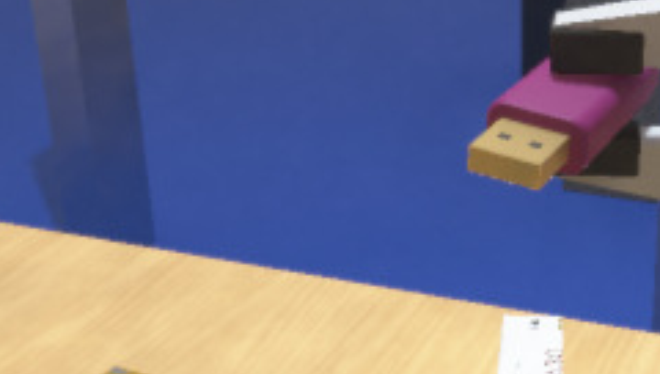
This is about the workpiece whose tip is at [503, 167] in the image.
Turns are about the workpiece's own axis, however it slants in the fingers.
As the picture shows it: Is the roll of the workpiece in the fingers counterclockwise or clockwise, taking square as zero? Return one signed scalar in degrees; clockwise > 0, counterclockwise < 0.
6
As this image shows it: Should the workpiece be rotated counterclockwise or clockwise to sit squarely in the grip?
counterclockwise
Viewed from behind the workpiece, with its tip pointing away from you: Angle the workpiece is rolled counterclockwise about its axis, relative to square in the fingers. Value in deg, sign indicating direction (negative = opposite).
6
